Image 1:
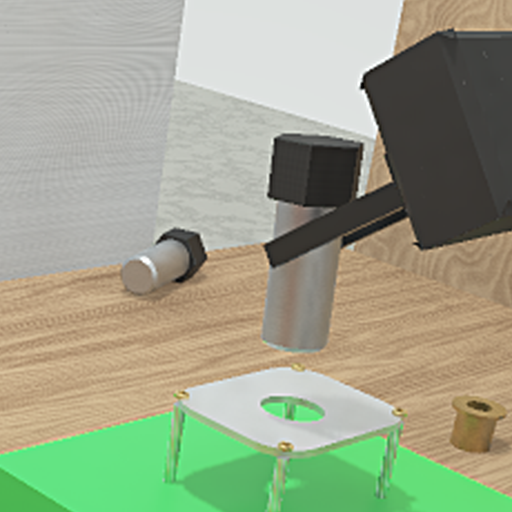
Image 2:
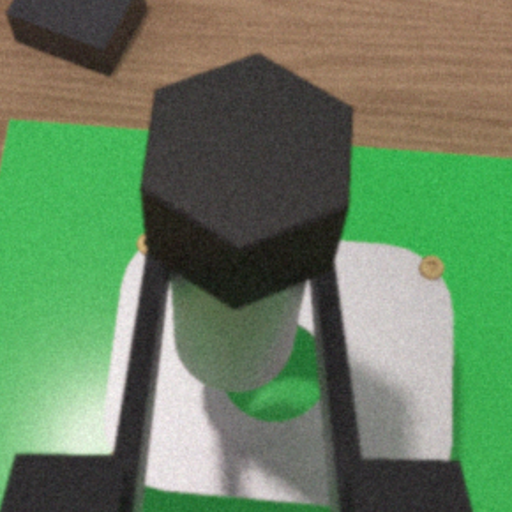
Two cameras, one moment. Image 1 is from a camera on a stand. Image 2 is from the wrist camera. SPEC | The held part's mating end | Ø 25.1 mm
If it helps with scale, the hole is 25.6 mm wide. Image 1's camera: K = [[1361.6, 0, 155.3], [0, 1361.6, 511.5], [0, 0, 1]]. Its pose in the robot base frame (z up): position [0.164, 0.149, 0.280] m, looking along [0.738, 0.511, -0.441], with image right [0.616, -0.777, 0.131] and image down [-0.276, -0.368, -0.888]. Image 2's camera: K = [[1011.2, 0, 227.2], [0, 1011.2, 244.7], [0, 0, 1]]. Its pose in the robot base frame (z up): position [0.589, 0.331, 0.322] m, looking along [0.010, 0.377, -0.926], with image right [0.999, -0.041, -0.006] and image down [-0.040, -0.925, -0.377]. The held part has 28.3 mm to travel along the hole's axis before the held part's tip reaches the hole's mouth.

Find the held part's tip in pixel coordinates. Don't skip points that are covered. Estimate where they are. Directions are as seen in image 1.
(293, 345)
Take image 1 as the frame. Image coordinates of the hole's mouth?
(292, 408)
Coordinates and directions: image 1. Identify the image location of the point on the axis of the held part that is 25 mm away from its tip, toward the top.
(301, 279)
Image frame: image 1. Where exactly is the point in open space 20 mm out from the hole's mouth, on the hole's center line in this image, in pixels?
(301, 360)
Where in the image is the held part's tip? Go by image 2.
(233, 338)
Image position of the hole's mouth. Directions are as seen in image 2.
(273, 368)
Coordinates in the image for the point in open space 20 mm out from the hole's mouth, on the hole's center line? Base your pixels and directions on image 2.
(277, 344)
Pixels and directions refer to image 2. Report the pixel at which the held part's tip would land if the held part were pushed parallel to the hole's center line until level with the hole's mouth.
(233, 373)
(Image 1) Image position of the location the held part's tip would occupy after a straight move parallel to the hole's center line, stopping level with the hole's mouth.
(280, 414)
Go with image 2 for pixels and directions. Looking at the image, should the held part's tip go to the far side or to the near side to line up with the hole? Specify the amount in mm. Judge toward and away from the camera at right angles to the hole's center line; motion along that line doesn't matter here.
2 mm to the far side
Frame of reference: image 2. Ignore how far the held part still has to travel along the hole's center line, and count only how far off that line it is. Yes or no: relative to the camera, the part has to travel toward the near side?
No
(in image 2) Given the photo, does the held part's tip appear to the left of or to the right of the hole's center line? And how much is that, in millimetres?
10 mm left
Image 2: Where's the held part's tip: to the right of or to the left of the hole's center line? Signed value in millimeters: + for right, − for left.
-10
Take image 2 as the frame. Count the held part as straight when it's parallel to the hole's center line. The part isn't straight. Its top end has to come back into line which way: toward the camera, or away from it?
toward
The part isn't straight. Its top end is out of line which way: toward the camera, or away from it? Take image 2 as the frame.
away
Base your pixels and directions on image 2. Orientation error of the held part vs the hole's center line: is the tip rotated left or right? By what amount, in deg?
1° left
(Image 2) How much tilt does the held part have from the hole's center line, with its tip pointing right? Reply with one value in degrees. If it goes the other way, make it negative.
-1
